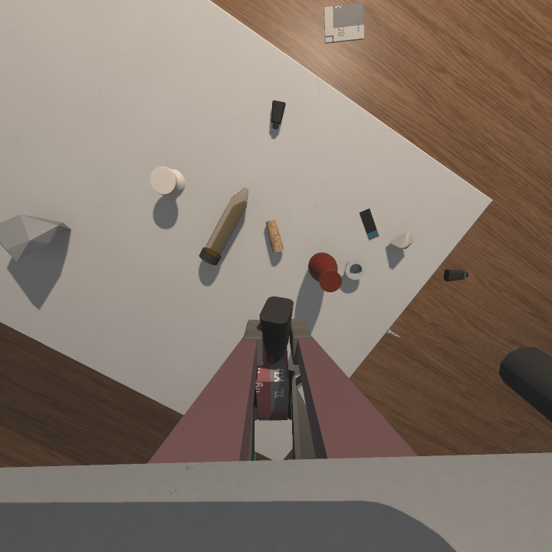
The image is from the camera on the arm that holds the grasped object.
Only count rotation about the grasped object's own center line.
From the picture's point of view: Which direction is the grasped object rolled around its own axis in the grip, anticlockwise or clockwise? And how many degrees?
Clockwise, 17°

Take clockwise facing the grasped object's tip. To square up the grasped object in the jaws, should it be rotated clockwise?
Yes

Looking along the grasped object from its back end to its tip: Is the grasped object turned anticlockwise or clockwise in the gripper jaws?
Clockwise
